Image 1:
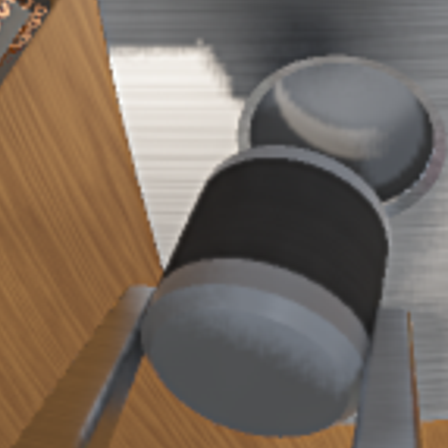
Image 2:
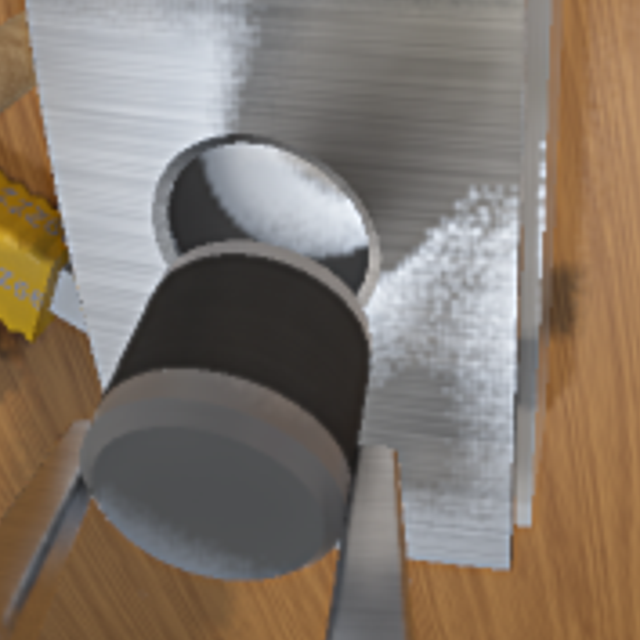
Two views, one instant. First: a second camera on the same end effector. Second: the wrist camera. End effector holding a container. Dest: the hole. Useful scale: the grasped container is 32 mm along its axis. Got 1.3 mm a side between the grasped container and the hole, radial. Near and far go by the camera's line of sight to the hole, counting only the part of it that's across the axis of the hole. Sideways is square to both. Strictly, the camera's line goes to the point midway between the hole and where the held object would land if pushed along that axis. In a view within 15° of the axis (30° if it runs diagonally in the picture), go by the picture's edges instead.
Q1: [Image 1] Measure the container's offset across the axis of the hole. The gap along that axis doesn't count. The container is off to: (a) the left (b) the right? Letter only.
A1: a
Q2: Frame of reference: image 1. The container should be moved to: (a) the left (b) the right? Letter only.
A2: b
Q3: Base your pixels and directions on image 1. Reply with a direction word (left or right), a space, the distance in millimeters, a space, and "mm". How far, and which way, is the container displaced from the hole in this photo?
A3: left 6.3 mm
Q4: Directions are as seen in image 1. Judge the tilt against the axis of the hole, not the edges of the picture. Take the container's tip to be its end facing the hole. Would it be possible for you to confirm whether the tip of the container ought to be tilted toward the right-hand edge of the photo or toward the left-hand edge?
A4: It ought to be tilted toward the left-hand edge.
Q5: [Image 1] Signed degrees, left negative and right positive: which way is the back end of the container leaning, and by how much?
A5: -7°
